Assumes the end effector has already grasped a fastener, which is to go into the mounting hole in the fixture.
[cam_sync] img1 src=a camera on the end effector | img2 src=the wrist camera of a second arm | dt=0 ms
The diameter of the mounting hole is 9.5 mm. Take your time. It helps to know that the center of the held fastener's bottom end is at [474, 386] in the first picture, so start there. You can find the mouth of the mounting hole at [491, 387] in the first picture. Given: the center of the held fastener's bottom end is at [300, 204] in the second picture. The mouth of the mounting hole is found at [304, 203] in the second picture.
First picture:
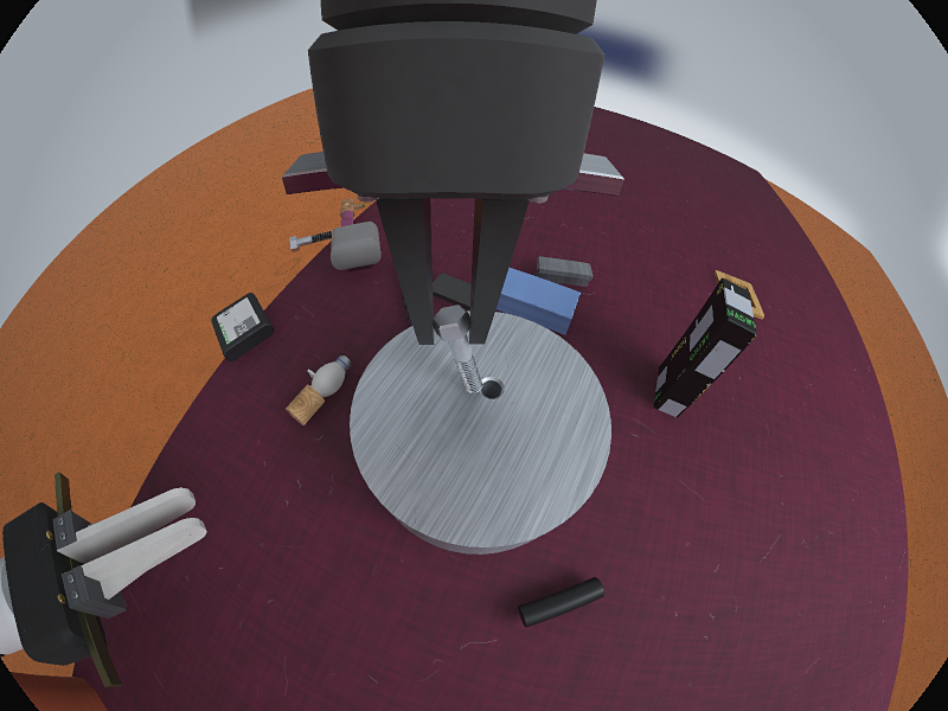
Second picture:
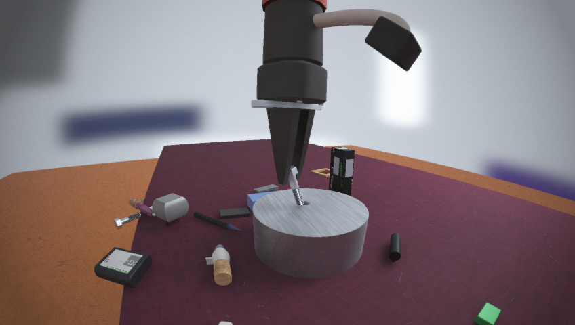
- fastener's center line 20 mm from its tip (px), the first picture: [463, 355]
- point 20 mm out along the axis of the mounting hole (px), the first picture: [495, 362]
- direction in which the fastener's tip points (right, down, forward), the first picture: [0.23, 0.70, 0.68]
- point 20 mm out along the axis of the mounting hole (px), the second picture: [305, 185]
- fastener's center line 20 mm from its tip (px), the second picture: [294, 187]
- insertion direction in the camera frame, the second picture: [-0.02, 0.98, 0.21]
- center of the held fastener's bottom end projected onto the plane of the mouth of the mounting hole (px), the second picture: [300, 205]
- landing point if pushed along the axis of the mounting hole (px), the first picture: [474, 388]
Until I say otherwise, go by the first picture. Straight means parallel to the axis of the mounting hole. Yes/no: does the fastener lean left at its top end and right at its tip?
yes
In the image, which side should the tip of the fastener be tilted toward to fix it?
Left
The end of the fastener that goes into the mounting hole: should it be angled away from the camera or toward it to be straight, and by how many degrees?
Away from the camera, 8°
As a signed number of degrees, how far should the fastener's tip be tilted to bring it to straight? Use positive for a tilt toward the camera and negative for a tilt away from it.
-8°
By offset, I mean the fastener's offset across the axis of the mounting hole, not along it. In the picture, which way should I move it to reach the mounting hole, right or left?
right
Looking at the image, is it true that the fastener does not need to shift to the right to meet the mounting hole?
No
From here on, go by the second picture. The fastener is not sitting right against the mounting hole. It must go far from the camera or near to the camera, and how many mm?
Far from the camera, by 6.5 mm.
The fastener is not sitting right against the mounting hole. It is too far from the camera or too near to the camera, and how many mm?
Too near to the camera, by 6.5 mm.
